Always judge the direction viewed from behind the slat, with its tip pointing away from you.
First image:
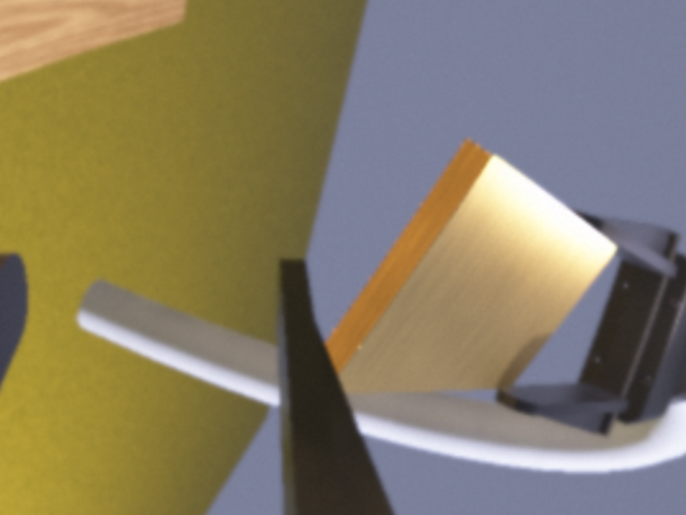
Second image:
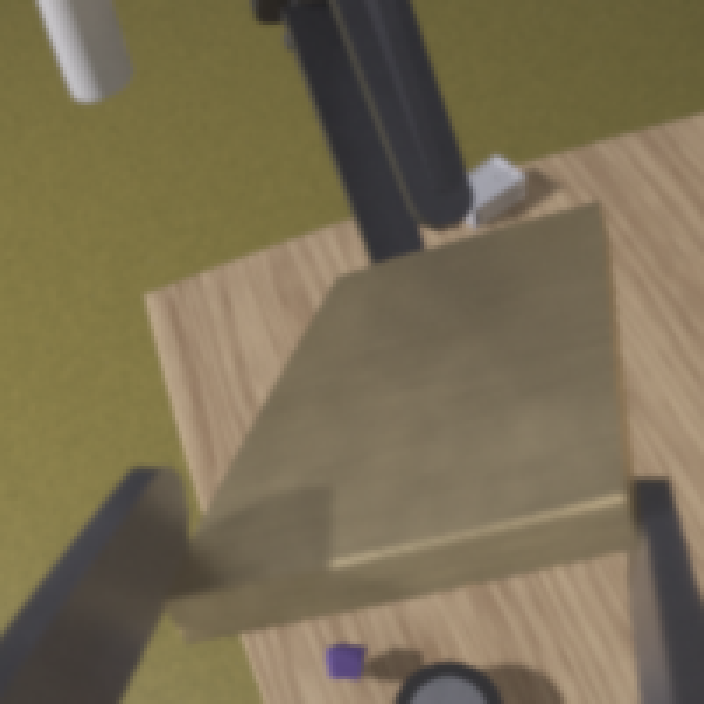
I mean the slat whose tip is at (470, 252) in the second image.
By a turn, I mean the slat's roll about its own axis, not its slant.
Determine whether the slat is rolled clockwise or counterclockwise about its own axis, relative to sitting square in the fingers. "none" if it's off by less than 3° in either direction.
Counterclockwise
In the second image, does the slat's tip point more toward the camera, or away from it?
Away
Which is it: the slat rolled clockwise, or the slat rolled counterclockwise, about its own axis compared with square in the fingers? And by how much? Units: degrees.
18° counterclockwise
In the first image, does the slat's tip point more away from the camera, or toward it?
Toward
